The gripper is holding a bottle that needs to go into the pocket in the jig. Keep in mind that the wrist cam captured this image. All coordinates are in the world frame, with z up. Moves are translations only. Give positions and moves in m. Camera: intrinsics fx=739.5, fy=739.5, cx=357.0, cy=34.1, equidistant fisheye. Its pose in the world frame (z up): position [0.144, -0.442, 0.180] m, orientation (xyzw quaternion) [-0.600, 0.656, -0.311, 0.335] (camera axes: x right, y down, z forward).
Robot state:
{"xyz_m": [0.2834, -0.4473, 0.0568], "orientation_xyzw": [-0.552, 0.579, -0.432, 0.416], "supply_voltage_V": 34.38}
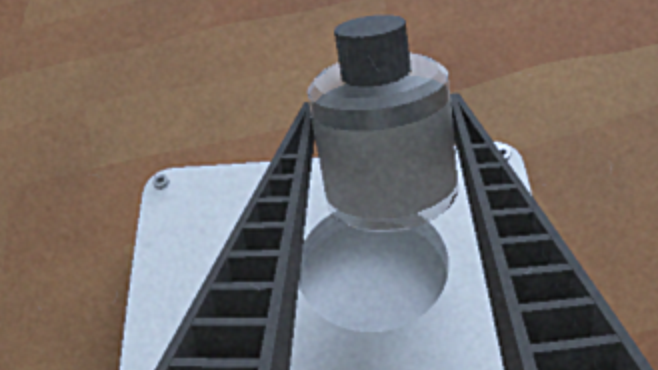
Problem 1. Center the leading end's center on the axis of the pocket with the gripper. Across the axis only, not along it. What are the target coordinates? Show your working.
Now at [0.2834, -0.4473, 0.0568]
Move by [-0.0072, 0.0067, -0.0008]
x: 0.2834 - 0.0072 = 0.2762
y: -0.4473 + 0.0067 = -0.4406
z: 0.0568 - 0.0008 = 0.0560
=> [0.2762, -0.4406, 0.0560]
